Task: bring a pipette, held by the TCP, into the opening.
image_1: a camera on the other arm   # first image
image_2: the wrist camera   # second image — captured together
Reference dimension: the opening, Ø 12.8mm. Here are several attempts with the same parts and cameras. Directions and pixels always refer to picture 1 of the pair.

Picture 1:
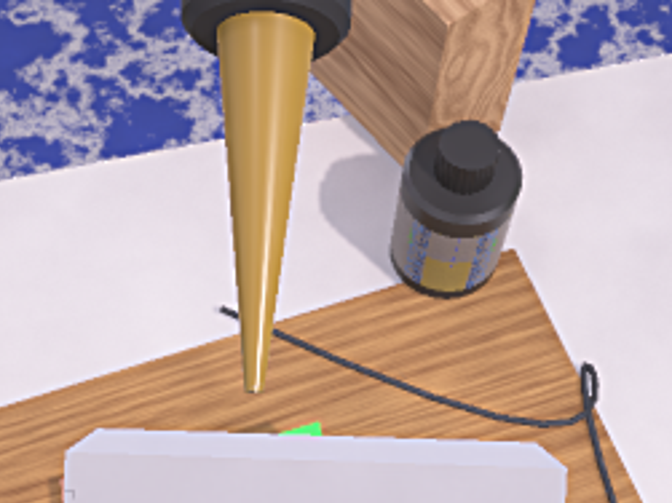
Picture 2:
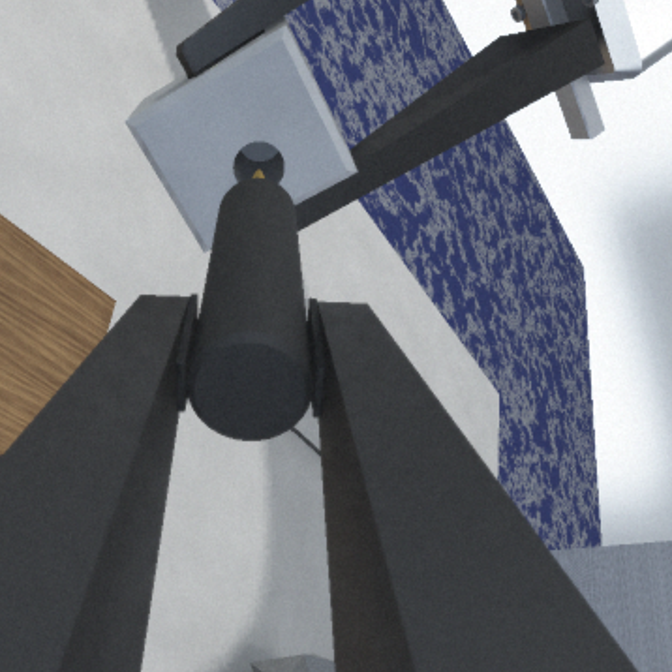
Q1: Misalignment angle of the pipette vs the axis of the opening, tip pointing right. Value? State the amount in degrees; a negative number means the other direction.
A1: 0

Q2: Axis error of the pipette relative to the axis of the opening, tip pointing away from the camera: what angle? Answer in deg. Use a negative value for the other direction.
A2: 0
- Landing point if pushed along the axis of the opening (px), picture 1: [252, 453]

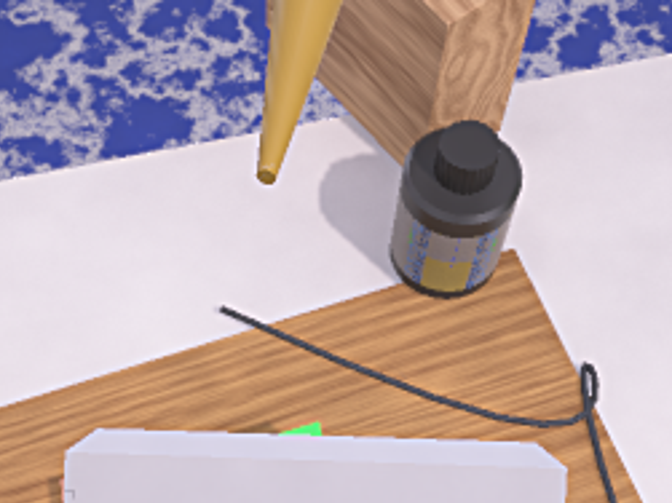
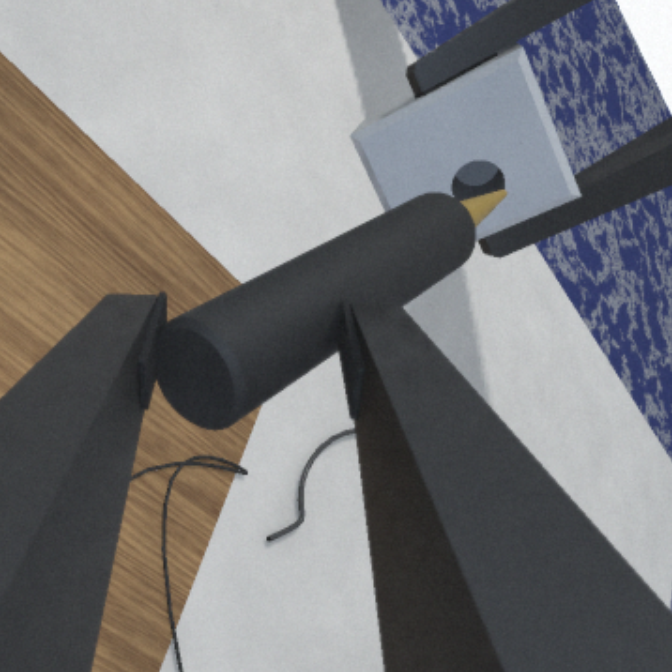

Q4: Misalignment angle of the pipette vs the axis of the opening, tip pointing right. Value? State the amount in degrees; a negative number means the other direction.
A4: -9

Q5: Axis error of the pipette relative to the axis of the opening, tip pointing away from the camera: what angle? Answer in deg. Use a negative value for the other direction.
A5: -22
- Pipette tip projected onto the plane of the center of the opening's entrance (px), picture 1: [257, 448]

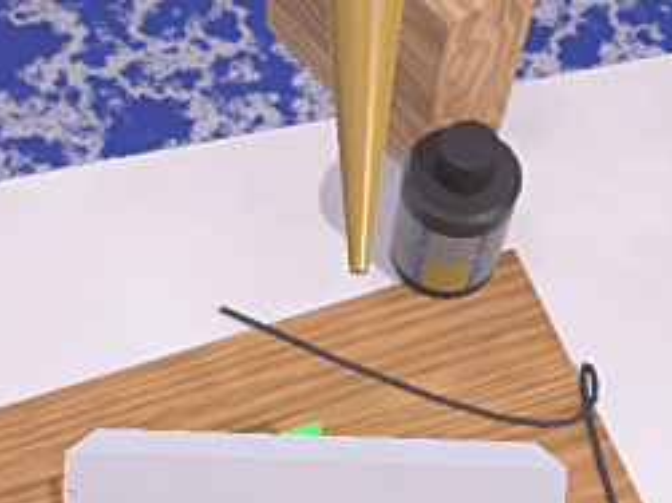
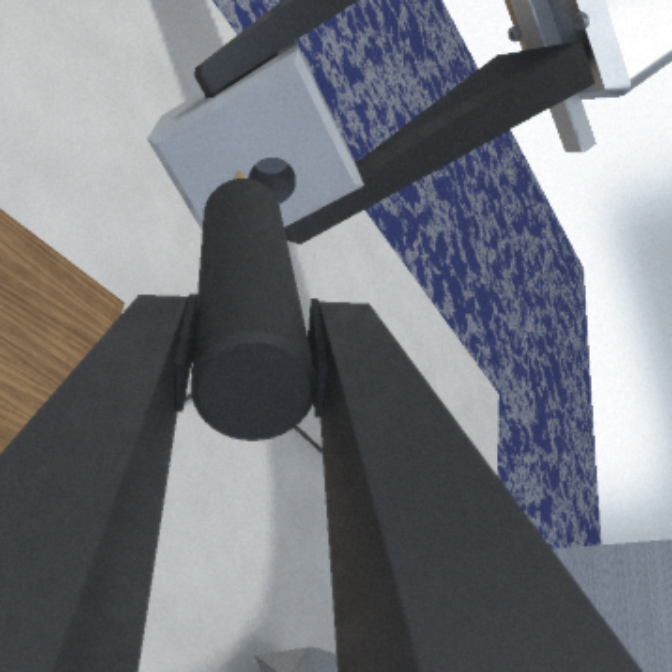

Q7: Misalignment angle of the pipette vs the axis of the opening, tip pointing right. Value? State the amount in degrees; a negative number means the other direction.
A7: 1

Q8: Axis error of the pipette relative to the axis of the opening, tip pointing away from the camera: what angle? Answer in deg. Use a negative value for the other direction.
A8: 3
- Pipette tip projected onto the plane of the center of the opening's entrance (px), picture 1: [351, 459]

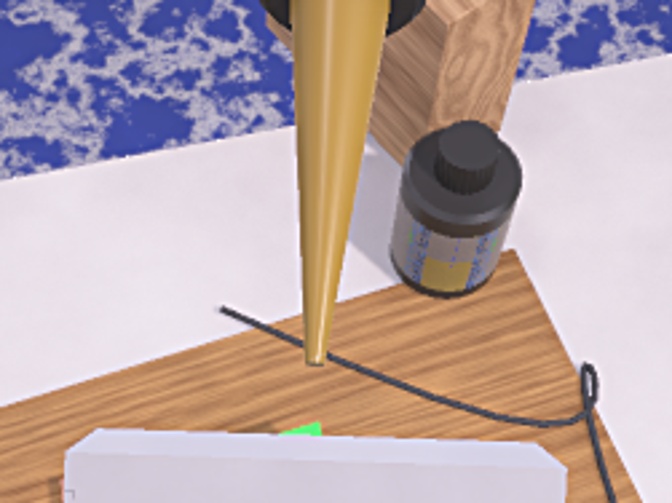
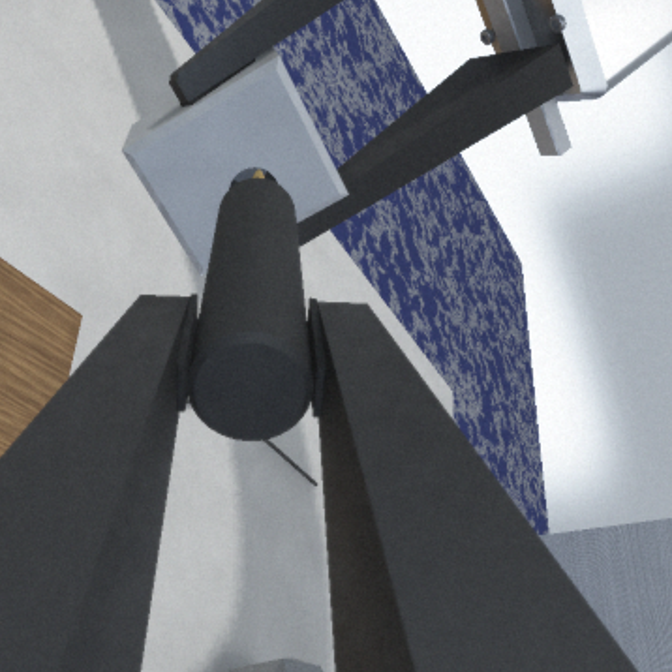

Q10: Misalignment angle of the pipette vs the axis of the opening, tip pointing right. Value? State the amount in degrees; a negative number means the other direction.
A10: -2

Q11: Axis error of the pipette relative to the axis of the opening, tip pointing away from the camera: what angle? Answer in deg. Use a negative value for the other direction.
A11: -4
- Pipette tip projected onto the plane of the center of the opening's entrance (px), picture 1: [311, 451]

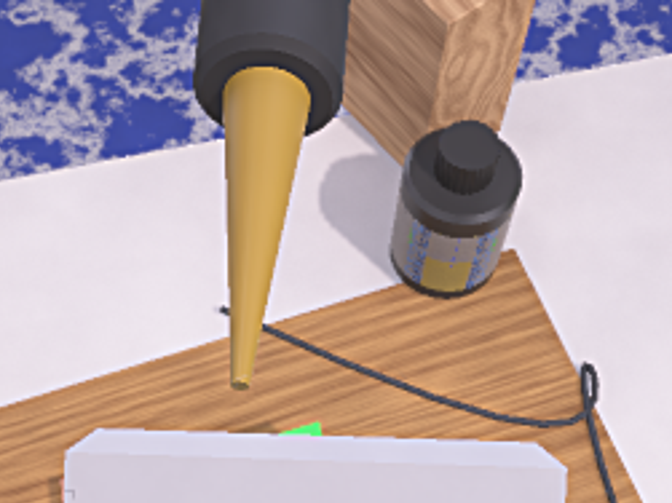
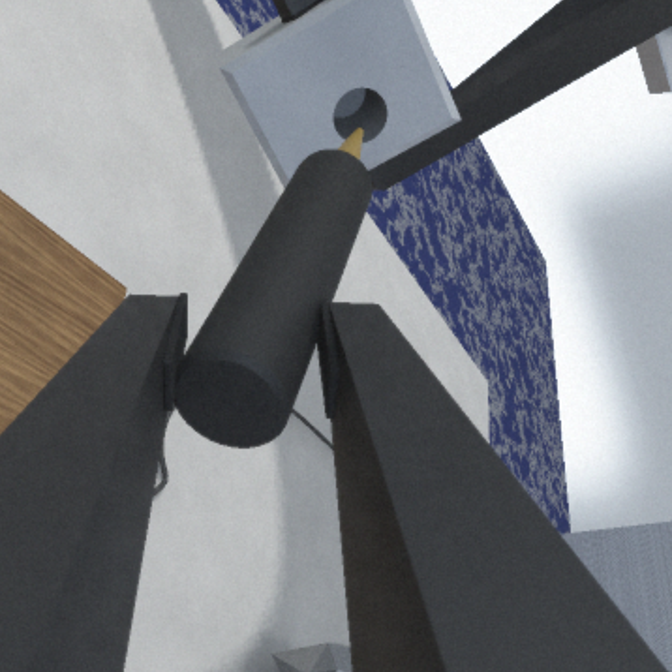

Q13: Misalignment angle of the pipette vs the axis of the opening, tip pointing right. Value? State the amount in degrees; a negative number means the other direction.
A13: -3

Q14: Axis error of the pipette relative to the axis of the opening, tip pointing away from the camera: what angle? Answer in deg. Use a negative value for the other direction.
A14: -18
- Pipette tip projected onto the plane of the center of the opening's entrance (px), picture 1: [237, 454]
